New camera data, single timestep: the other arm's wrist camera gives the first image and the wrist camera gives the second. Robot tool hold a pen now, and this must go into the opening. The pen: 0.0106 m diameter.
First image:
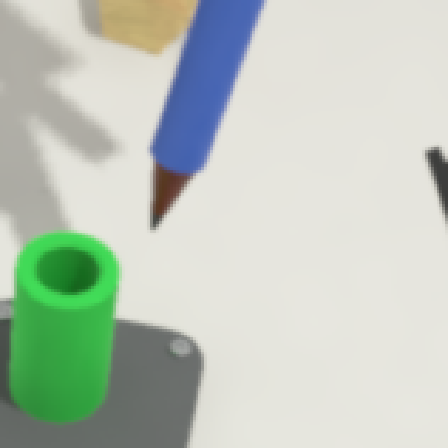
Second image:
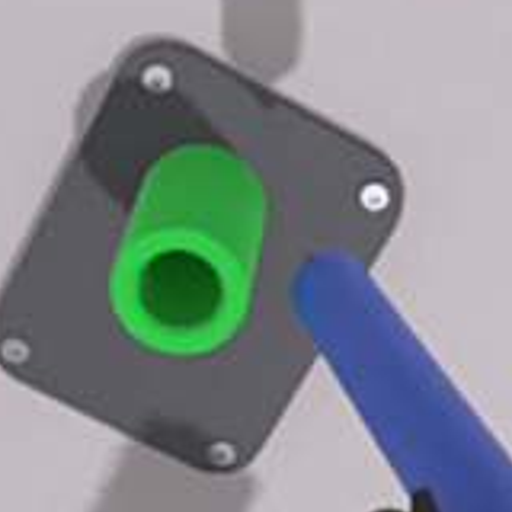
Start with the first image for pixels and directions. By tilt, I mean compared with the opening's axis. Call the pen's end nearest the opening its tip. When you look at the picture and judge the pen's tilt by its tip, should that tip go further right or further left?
The tip should go further right.
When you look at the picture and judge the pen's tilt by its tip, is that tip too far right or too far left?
The tip is too far left.
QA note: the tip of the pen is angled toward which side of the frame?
Left
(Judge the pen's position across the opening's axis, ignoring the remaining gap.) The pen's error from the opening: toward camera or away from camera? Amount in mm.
Away from camera, 11.7 mm.
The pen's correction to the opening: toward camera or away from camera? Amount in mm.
Toward camera, 11.7 mm.
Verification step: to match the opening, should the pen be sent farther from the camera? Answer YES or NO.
NO
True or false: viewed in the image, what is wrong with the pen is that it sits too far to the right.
True
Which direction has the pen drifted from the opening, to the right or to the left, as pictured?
It has drifted to the right.
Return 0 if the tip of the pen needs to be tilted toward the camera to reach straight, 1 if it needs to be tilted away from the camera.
1
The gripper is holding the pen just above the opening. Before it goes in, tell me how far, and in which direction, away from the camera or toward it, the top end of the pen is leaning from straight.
11 degrees, away from the camera
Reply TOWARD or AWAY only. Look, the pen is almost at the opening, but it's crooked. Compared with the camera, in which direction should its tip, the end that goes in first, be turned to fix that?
AWAY
